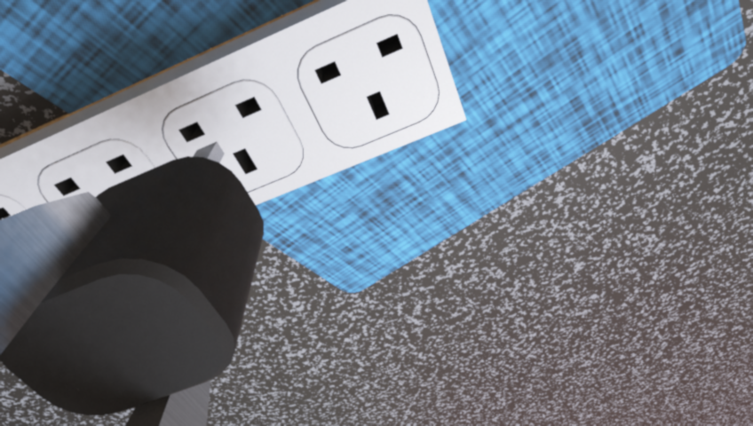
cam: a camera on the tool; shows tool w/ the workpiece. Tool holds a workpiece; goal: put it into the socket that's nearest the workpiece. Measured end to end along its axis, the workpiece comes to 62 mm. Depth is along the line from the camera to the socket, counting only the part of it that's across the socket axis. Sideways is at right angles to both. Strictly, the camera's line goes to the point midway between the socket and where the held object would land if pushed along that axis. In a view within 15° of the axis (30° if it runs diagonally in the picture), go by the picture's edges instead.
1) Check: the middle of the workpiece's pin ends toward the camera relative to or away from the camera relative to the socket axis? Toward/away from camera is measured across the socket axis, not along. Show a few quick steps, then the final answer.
Tip at (195, 192), socket at (234, 143)
Gap along the axis ≈ 34.5 mm
Pushed straight in, it lands at (220, 146)
Its miss has a component of 8.8 px away from the camera
Scale that way ≈ 2.56 px/mm
Offset = 8.8 / 2.56 = 3.4 mm
Final answer: Away

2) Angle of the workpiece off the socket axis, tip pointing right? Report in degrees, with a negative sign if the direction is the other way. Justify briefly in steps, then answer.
Tip at (195, 192)
50 mm back along its center line: (133, 308)
If it were straight, that would be at (133, 308)
The difference has a component of 0.0 px right
At about 5.26 px/mm, that's 0.0 / 5.26 = 0.0 mm
Its tail end leans asin(0.0 / 50) = 0° that way
Final answer: 0

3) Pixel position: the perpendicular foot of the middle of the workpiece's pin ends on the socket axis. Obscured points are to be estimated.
(212, 189)
